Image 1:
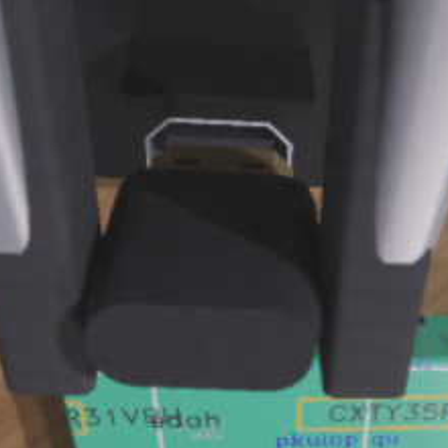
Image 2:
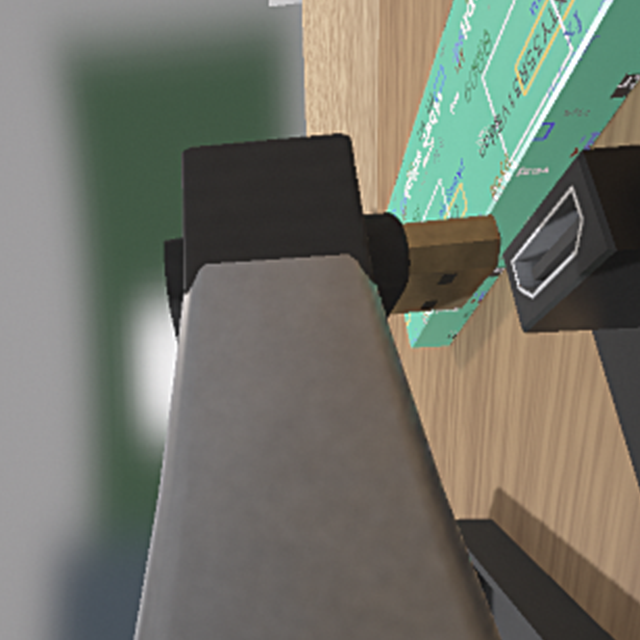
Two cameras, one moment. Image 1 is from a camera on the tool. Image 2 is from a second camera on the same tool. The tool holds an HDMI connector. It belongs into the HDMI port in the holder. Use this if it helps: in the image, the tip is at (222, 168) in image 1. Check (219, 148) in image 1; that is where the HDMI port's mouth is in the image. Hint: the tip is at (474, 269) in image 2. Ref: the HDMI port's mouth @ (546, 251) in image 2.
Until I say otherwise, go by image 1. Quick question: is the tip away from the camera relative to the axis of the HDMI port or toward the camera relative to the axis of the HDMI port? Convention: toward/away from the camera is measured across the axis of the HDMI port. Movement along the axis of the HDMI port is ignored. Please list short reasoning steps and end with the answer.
Image 1: tip at (222, 168), HDMI port at (219, 148)
Image 2: tip at (474, 269), HDMI port at (546, 251)
Let g be the gap along the axis, d the offset away from image 1's camera, and s the offset to the right in image 1
s ≈ 0.4 mm
In image 1 it looks 1.9 mm out along the axis: 0.43 g + 0.9 d = 1.9
In image 2 it looks 6.3 mm out along the axis: 0.91 g + 0.17 d + 0.38 s = 6.3
Solving: g = 7.0 mm, d = -1.2 mm
Final answer: Toward

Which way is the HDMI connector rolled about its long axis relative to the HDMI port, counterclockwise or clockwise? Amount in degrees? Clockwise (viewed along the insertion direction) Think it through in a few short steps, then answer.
Across its tip, its midline runs from (151, 165) to (293, 172)
Matched to the HDMI port, that would run from (151, 164) to (293, 173)
So it's rolled about 1° counterclockwise
Final answer: Counterclockwise, 1 degree

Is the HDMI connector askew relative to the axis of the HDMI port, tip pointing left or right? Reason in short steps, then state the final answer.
Tip at (222, 168)
30 mm back along its center line: (201, 340)
If it were straight, that would be at (218, 358)
The difference has a component of 17.1 px left
At about 13.36 px/mm, that's 17.1 / 13.36 = 1.3 mm
Its rear end leans asin(1.3 / 30) = 2° that way, so its tip points right
Final answer: Right

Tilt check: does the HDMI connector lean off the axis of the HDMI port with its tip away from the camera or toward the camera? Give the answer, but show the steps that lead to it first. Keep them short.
Tip at (222, 168)
30 mm back along its center line: (201, 340)
If it were straight, that would be at (218, 358)
The difference has a component of 16.6 px toward the camera
At about 10.73 px/mm, that's 16.6 / 10.73 = 1.5 mm
Its rear end leans asin(1.5 / 30) = 3° that way, so its tip points away from the camera
Final answer: Away

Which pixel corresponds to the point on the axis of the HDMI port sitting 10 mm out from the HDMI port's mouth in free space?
(218, 195)

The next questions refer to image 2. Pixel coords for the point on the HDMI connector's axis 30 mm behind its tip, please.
(183, 296)

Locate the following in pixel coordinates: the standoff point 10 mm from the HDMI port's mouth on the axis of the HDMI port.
(442, 258)

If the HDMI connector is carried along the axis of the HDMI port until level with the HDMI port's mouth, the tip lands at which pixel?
(547, 264)

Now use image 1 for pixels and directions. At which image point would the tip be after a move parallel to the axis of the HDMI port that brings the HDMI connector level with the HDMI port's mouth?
(223, 136)

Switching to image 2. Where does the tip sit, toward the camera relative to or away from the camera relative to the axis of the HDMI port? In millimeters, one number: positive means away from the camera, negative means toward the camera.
-0.2
